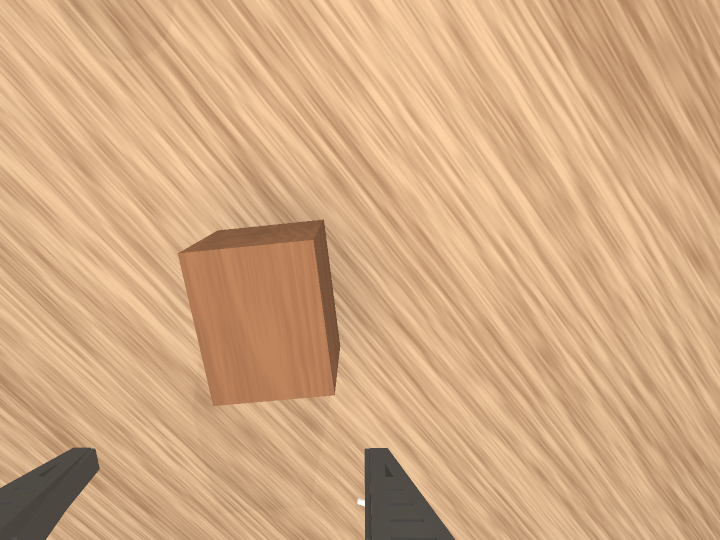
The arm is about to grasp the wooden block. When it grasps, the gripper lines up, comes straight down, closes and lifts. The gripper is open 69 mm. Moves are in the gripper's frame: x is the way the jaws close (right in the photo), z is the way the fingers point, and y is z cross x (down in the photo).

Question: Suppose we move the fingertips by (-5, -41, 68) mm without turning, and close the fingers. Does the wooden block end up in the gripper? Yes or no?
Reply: Yes

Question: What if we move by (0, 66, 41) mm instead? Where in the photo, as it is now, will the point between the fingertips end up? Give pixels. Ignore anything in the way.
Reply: (277, 523)

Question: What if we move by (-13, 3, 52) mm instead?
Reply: (239, 367)

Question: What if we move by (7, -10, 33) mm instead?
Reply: (280, 361)

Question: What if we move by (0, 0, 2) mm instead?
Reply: (233, 451)

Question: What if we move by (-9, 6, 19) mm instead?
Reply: (222, 431)

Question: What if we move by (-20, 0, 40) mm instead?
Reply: (208, 376)

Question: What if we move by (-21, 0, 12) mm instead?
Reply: (170, 427)

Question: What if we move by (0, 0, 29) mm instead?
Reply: (258, 394)
